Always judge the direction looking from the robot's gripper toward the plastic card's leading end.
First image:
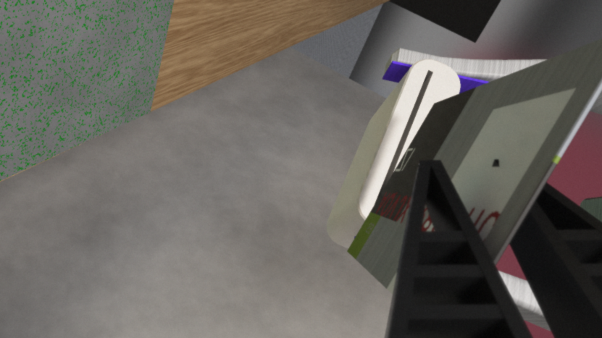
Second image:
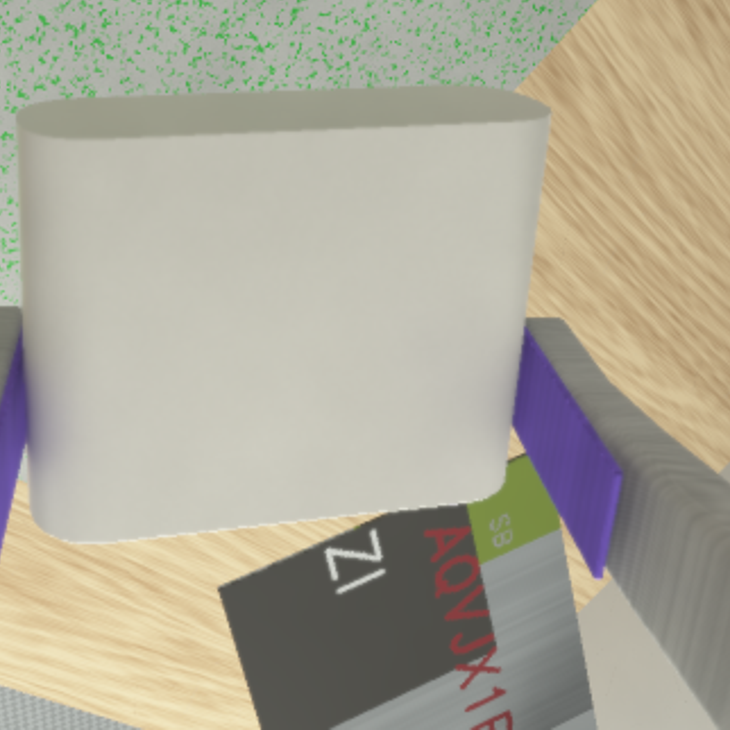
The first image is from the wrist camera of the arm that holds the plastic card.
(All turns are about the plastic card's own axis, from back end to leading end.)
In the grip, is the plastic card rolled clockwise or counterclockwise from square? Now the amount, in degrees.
clockwise, 30 deg
